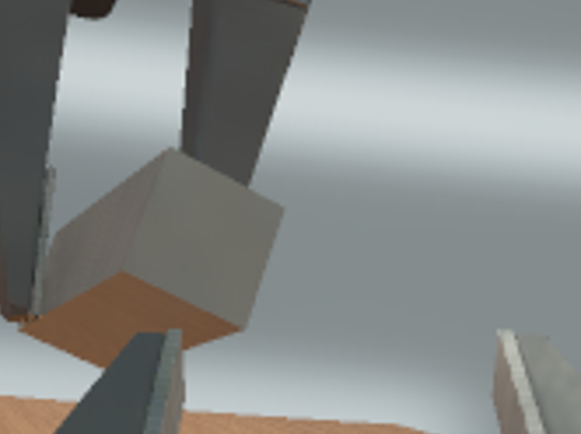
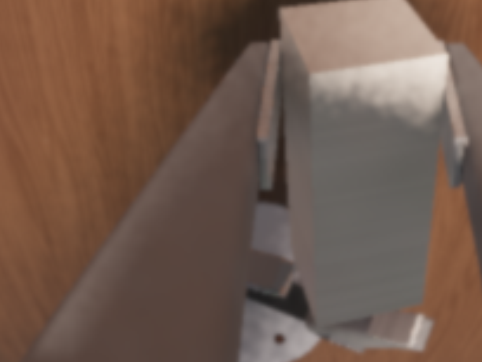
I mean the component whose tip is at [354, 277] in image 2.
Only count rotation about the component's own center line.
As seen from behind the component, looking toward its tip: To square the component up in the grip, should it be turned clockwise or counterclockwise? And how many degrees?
15.4° clockwise

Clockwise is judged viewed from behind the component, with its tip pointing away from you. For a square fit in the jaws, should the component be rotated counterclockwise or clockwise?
Clockwise

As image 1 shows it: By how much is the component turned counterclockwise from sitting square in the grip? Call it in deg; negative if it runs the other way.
-15.4

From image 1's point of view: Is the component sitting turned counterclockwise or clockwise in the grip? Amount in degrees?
15.4° clockwise

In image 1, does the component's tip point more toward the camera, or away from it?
Toward
